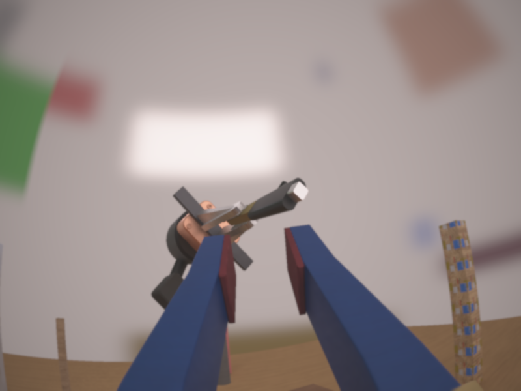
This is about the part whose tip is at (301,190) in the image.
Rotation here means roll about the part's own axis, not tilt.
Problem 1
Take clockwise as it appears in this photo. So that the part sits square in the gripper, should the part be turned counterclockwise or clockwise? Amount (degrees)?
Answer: clockwise, 8.0°
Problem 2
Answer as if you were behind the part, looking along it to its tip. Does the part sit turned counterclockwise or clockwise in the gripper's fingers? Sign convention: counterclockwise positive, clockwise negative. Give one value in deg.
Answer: -8.0
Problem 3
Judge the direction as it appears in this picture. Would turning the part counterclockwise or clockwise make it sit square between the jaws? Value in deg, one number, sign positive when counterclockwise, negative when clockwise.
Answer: -8.0
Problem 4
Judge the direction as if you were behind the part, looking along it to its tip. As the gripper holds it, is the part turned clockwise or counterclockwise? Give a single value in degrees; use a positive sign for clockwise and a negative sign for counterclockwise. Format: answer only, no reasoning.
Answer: 8.0
